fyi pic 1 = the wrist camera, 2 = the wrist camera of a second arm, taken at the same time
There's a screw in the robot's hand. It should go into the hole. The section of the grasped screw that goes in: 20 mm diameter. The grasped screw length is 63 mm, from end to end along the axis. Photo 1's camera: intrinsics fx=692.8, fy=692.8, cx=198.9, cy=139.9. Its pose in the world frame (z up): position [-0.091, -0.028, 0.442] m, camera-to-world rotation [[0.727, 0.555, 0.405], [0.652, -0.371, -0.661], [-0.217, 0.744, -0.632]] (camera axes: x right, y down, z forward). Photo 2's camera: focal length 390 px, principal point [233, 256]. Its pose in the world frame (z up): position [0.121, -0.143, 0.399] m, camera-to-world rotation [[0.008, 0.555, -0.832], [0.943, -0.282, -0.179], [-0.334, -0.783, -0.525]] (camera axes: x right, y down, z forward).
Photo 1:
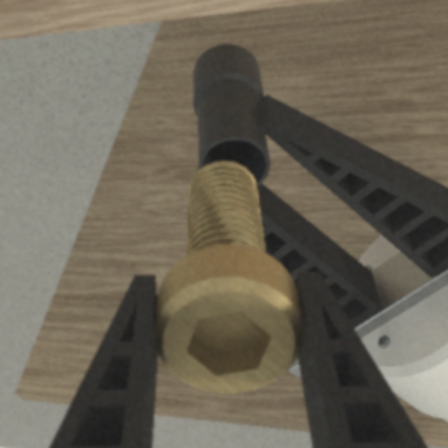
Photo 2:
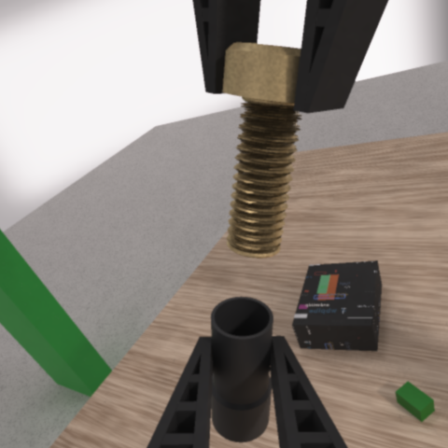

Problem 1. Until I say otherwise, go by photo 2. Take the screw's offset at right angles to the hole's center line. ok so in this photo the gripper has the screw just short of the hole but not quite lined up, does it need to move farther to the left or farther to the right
farther to the left

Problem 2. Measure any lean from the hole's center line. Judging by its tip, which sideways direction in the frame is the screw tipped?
Left

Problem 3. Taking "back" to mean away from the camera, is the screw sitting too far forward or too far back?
too far back

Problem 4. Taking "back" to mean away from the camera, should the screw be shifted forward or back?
forward

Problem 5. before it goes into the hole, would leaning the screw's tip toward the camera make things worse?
yes

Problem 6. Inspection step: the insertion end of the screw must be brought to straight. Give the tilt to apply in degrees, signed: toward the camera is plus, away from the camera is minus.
-8°
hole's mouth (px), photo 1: [234, 166]
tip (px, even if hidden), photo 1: [223, 189]
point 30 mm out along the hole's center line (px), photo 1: [239, 228]
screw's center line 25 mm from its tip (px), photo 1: [225, 238]
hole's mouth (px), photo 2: [242, 316]
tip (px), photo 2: [253, 247]
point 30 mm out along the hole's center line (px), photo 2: [243, 248]
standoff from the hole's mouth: 24.2 mm
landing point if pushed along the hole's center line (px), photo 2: [251, 299]
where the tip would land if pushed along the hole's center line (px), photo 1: [220, 141]

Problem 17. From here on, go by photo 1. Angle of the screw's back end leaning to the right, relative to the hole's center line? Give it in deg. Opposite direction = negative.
-1

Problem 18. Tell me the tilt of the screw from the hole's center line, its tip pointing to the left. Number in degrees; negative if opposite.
-1
